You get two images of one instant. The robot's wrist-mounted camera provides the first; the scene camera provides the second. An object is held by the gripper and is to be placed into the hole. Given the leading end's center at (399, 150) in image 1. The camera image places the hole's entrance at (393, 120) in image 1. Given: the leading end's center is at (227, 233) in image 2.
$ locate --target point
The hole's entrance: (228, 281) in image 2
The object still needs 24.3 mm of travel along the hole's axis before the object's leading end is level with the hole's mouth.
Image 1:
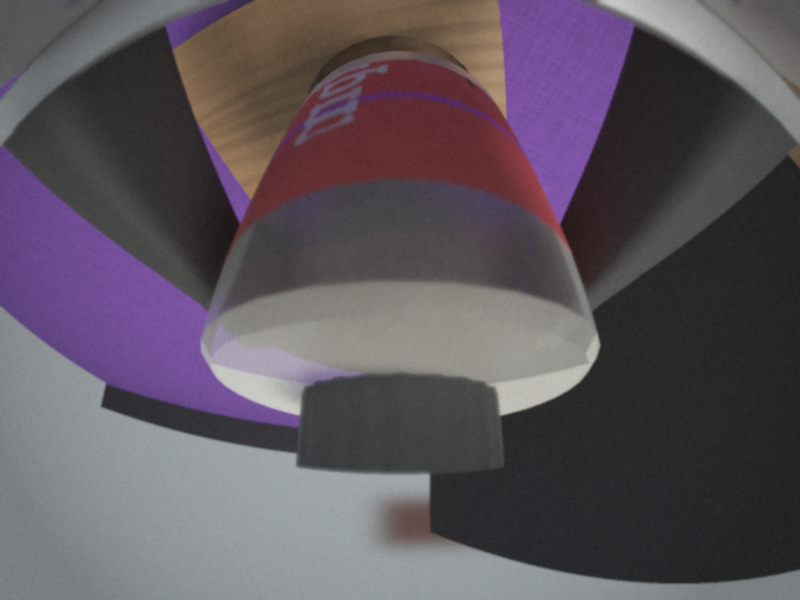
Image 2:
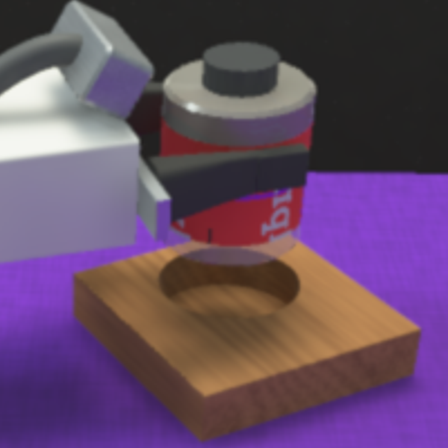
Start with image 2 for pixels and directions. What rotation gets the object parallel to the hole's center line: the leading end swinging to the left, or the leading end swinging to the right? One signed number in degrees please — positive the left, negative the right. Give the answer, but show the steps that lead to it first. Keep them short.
Leading end at (227, 233)
50 mm back along its center line: (235, 133)
If it were straight, that would be at (235, 133)
The difference has a component of 0.0 px to the right
At about 2.29 px/mm, that's 0.0 / 2.29 = 0.0 mm
Its rear end leans asin(0.0 / 50) = 0° that way
Answer: 0
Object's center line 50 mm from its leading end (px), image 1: (399, 284)
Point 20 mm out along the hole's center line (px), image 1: (392, 146)
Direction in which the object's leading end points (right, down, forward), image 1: [0.00, -0.86, 0.51]
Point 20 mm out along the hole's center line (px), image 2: (231, 243)
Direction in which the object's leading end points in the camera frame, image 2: [0.04, 0.81, 0.59]
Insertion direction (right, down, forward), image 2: [0.04, 0.81, 0.59]
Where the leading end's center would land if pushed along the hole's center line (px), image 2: (224, 279)
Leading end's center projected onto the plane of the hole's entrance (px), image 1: (399, 117)
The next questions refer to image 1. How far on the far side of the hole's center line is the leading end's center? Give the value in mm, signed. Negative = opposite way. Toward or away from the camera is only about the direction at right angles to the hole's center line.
-1.4
